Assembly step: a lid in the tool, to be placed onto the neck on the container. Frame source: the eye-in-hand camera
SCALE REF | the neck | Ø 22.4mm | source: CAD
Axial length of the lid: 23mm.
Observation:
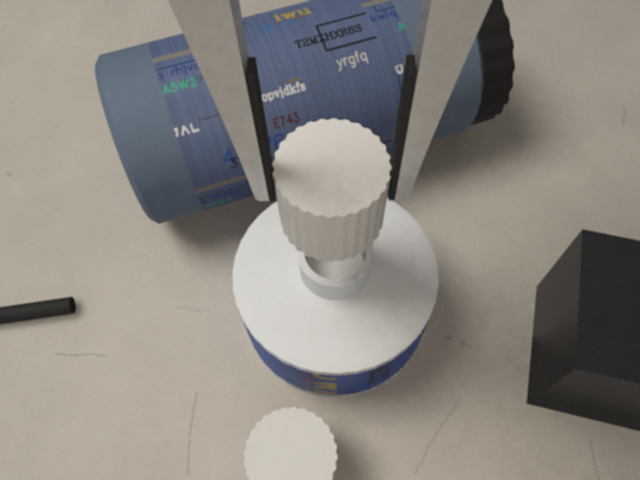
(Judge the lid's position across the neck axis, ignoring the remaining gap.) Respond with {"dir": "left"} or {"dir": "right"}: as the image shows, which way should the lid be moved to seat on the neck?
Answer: {"dir": "right"}
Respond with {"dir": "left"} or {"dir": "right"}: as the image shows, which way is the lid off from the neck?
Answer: {"dir": "left"}
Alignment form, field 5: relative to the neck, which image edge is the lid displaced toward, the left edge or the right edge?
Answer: Left edge
